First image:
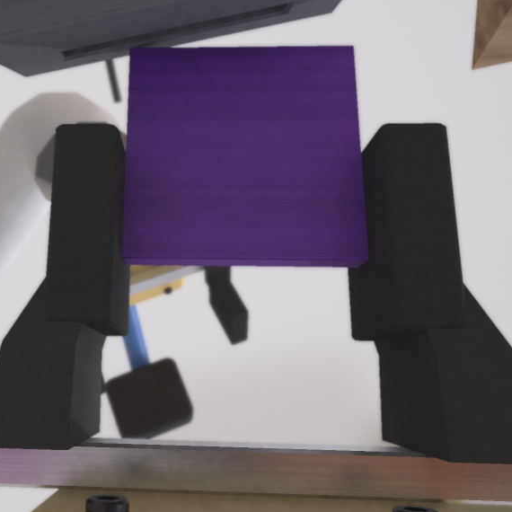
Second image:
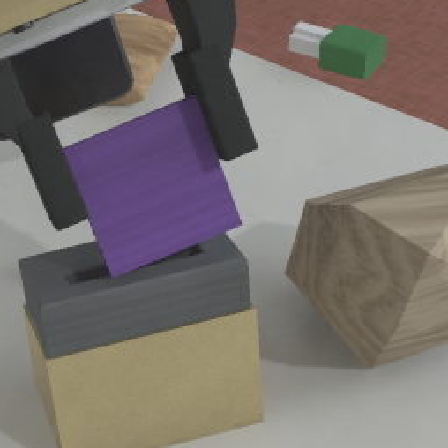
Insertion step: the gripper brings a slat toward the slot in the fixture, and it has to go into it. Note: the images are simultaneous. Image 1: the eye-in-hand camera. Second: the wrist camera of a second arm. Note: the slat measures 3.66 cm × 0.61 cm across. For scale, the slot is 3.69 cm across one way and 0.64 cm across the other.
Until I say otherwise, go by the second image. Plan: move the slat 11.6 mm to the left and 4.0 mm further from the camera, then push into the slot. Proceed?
No. Swing the slat's tail end 14° to the right and 16° nearer to the camera, pivoting on its leading end. Twist it 3° anticlockwise, as seen from its tail end. Then make that move, and push it straight in.
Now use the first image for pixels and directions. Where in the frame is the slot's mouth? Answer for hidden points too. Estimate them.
[172, 33]
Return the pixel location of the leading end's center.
[239, 54]
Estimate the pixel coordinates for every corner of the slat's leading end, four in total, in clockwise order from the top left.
[129, 47], [353, 44], [345, 62], [133, 64]
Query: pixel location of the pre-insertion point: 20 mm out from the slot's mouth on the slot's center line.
[195, 156]
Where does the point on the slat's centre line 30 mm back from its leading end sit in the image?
[241, 227]
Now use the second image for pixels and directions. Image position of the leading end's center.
[175, 250]
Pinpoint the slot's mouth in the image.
[133, 262]
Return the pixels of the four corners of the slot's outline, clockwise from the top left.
[64, 273], [194, 242], [202, 252], [69, 284]
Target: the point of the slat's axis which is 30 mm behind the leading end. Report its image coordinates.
[134, 143]
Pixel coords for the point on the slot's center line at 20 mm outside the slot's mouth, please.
[124, 195]
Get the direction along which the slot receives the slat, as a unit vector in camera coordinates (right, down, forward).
[0.14, 0.84, 0.53]
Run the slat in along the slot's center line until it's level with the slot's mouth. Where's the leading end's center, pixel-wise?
[177, 264]
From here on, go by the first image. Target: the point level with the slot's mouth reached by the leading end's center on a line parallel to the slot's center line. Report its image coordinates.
[234, 28]
